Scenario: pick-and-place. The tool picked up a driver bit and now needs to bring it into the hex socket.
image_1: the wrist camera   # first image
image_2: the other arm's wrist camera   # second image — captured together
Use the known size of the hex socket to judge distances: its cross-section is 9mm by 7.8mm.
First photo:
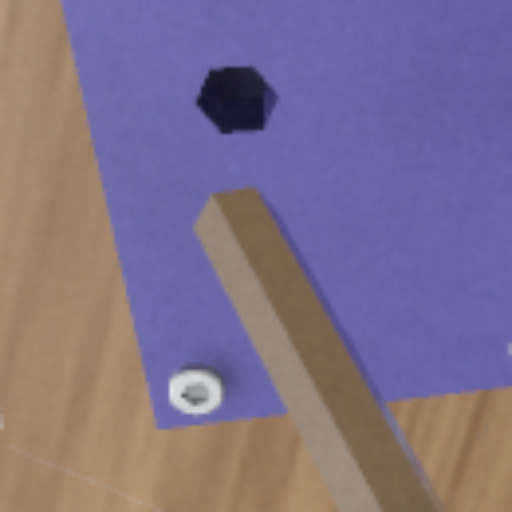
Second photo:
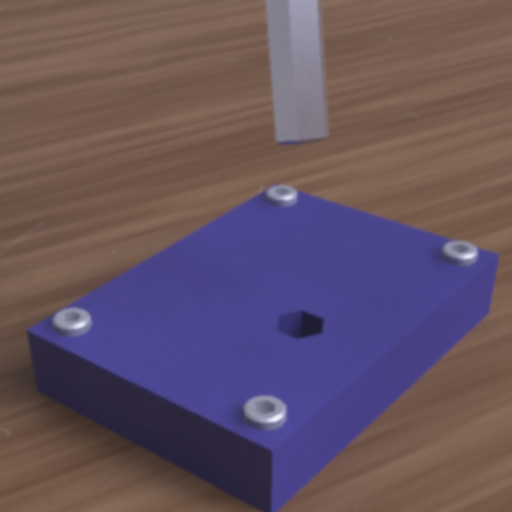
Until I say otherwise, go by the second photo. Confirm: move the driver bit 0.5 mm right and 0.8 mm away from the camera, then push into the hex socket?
No. Swing the driver bit's rear end 6 degrees right and 18 degrees towards the camera, pivoting on its leading end. Roll it 4 degrees counterclockwise, as seen from its rear end. Then make that move, and push it straight in.
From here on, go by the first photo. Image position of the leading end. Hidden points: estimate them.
(234, 216)
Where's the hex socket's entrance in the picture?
(237, 99)
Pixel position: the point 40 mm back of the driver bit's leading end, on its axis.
(375, 477)
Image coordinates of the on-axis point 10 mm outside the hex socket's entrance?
(236, 135)
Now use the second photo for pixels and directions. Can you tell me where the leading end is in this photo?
(303, 141)
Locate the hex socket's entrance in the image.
(299, 324)
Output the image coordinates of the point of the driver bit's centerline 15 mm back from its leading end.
(295, 31)
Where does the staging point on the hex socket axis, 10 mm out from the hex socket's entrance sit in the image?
(301, 272)
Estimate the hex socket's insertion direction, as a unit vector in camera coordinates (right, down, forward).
[0.02, 0.78, 0.62]
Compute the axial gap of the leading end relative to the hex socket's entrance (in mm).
32.3 mm
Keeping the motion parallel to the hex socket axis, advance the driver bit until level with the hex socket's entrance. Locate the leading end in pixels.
(296, 326)
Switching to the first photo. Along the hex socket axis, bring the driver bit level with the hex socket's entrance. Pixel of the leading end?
(235, 92)
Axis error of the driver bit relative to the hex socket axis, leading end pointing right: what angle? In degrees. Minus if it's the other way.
-17
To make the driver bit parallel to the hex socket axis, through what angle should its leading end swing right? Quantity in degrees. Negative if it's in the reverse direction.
17
